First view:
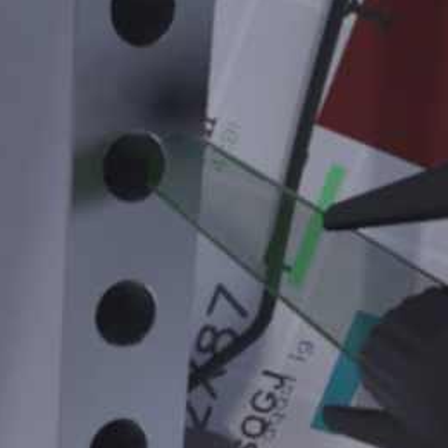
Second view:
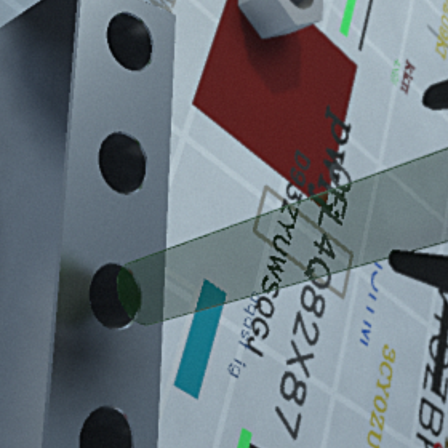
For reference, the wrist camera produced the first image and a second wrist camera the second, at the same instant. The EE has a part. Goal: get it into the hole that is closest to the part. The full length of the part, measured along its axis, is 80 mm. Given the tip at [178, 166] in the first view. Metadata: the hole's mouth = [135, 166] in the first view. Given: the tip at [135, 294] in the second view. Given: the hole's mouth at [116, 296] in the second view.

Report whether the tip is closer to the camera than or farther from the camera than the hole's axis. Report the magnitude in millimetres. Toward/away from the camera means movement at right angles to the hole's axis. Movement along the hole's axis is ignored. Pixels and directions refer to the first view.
3 mm farther
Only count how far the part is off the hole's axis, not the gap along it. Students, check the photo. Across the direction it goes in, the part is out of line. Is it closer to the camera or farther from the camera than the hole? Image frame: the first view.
Farther
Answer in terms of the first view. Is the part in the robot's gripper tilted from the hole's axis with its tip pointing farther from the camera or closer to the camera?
farther
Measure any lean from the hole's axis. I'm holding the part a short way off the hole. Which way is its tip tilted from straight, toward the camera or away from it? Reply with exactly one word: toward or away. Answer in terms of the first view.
away
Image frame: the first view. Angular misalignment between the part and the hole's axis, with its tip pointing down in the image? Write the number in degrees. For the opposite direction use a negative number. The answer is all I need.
-16
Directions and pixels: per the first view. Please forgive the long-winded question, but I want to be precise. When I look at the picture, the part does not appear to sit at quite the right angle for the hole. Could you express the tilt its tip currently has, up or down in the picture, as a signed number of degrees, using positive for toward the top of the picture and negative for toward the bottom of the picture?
+16°
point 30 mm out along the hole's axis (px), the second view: [219, 293]
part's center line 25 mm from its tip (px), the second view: [241, 260]
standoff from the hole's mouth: 10 mm
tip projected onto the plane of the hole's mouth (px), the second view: [105, 295]
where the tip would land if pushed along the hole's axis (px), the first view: [148, 165]
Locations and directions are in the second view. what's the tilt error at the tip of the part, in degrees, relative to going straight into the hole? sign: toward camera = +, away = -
+13°
